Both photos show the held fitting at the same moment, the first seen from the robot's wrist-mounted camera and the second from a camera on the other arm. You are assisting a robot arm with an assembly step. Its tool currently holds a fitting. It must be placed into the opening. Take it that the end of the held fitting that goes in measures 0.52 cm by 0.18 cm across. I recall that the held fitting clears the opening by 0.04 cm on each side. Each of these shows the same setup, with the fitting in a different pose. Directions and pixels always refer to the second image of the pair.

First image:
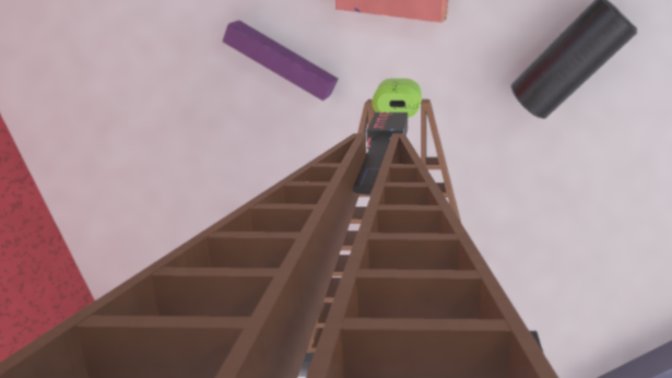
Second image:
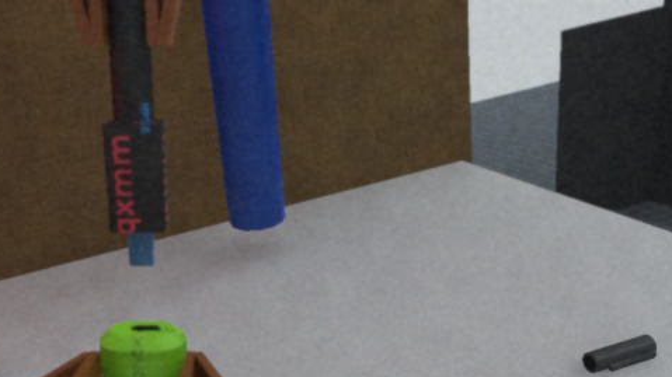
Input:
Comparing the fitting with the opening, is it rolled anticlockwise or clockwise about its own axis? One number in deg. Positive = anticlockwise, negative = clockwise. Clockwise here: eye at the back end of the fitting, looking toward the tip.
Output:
0
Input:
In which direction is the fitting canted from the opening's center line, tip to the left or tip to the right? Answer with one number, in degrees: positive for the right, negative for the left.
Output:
0
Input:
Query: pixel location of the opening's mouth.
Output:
(145, 328)
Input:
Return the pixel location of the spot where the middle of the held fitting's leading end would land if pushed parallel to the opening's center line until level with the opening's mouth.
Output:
(145, 328)
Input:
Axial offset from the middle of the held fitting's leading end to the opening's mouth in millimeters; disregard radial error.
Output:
14.1 mm

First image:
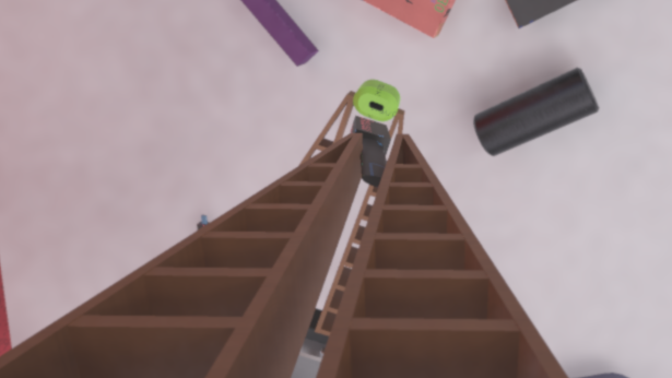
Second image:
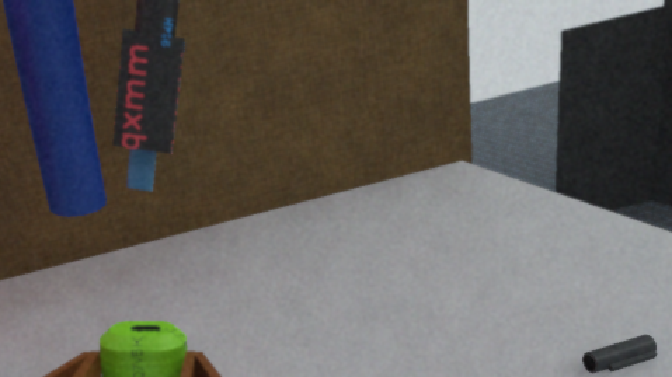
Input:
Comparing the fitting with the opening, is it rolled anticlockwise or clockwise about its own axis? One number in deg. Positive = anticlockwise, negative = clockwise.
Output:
+1
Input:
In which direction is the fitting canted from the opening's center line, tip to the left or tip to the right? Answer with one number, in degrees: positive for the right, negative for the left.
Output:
-9
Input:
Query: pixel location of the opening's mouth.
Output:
(145, 328)
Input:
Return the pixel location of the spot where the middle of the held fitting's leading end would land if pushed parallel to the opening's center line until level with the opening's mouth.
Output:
(146, 324)
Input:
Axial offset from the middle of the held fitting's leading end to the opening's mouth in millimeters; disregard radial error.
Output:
29.1 mm

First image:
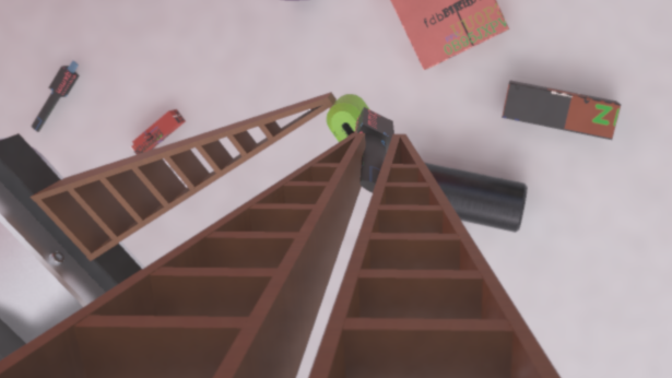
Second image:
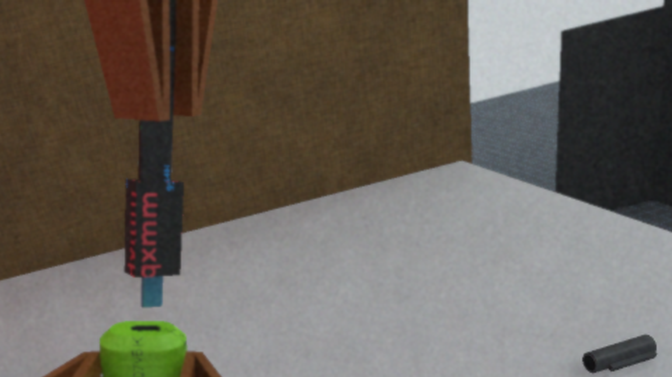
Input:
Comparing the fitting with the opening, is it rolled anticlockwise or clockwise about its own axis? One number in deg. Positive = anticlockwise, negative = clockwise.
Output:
+29
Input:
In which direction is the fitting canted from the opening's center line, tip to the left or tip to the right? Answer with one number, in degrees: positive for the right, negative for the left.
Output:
-4
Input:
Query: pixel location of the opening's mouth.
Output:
(145, 328)
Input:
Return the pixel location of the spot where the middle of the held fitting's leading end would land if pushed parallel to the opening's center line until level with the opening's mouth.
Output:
(151, 309)
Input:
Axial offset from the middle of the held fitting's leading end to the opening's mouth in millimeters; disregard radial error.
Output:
0.7 mm

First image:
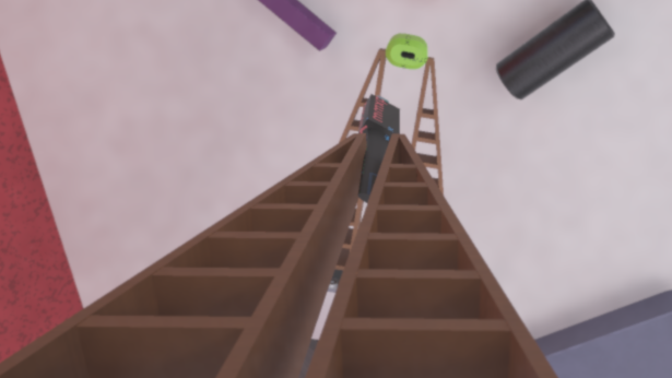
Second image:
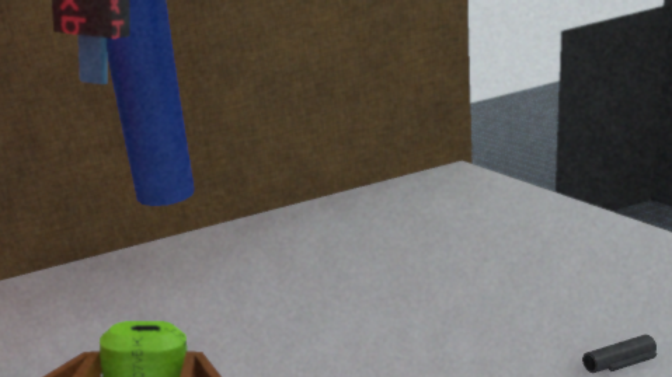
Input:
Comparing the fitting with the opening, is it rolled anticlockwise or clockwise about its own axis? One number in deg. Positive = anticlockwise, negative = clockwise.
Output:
-21
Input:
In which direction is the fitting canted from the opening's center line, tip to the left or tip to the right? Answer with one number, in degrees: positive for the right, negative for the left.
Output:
-3
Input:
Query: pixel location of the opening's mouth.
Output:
(145, 328)
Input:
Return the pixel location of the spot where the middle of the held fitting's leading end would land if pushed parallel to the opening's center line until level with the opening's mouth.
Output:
(113, 341)
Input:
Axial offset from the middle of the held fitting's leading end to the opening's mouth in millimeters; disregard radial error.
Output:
49.2 mm

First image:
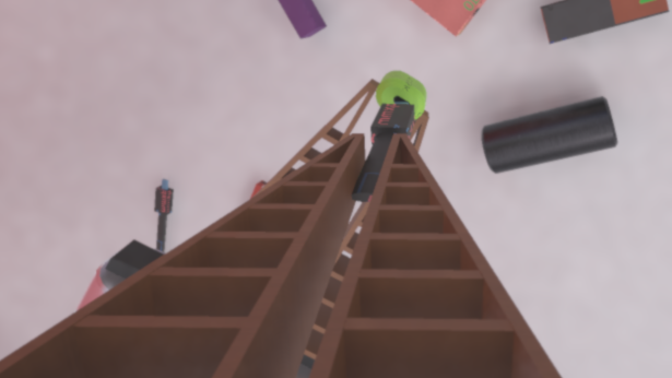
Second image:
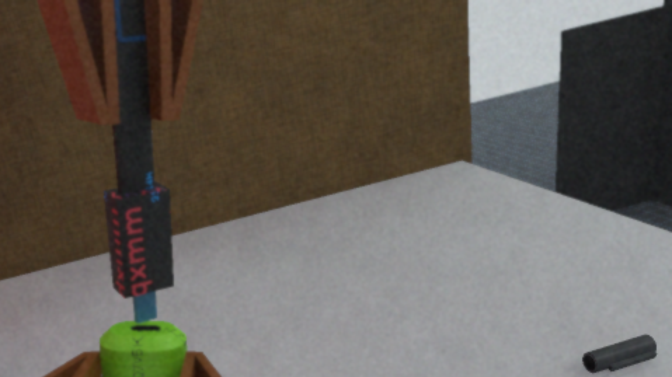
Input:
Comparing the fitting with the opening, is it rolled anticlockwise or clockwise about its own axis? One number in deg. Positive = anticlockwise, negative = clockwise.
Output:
+31
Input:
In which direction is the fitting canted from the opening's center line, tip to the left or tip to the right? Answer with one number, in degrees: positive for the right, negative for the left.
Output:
+1
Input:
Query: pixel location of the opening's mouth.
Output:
(145, 328)
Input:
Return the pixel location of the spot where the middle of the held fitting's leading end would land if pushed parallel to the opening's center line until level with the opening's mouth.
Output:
(146, 328)
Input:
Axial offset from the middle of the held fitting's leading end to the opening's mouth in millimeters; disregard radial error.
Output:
2.0 mm

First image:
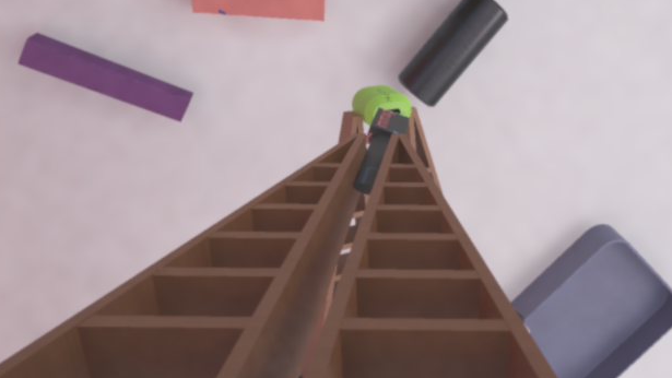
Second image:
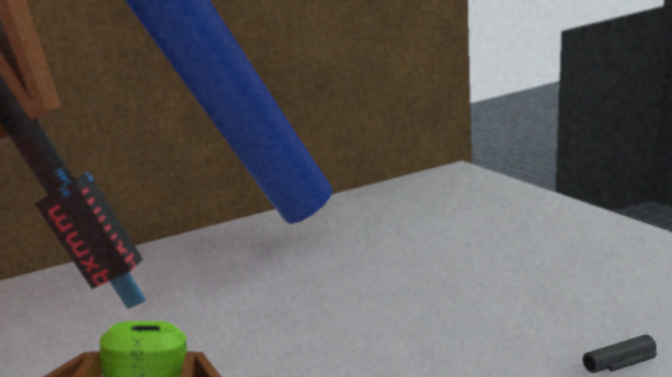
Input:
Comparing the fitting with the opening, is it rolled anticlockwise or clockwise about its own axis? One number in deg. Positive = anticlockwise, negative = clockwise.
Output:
-19
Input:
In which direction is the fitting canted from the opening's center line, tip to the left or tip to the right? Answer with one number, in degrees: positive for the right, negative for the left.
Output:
+29
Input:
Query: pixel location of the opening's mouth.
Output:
(145, 328)
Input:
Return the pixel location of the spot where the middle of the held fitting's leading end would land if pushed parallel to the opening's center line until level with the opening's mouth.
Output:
(138, 325)
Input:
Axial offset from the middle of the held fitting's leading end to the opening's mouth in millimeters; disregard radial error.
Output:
4.9 mm
